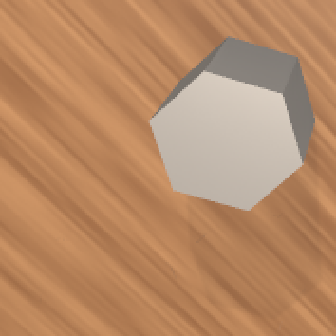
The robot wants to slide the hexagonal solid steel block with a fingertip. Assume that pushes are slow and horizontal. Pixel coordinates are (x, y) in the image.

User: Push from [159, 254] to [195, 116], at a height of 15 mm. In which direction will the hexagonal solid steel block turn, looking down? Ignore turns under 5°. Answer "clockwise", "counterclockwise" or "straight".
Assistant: clockwise

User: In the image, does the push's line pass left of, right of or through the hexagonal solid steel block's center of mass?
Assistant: Left of it

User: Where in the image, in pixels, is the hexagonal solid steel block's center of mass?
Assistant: [238, 120]
